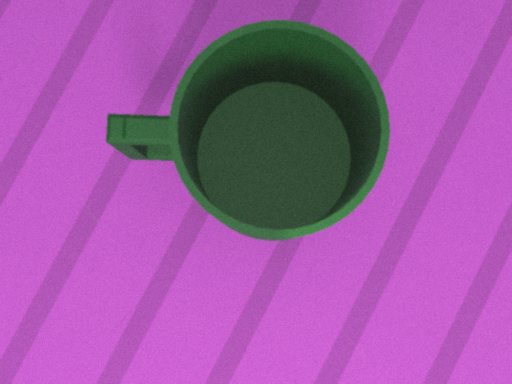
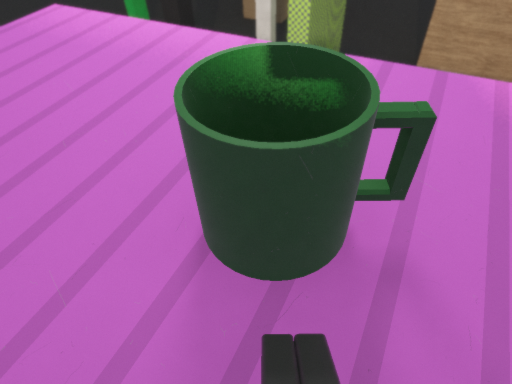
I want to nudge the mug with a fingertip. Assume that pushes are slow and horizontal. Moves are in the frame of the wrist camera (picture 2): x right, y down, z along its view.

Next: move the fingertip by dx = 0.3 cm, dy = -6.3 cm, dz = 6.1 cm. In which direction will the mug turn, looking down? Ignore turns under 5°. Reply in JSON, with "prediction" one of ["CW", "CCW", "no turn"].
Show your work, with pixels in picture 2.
The push goes from (293, 355) to (287, 185).
In picture 2, it goes mostly up.
The center of mass is at (285, 172). Projected to the push's height, it's at (285, 179).
The push's line passes through the center of mass.
Pushing up, through the center of mass, slides it with almost no turn.
Answer: {"prediction": "no turn"}

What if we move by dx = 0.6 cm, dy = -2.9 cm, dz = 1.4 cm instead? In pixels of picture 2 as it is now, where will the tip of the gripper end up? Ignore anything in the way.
(305, 267)

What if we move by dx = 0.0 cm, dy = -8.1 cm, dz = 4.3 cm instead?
(284, 146)

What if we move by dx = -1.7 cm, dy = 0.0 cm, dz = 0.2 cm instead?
(246, 353)

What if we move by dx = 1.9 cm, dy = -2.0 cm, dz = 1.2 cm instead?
(339, 292)
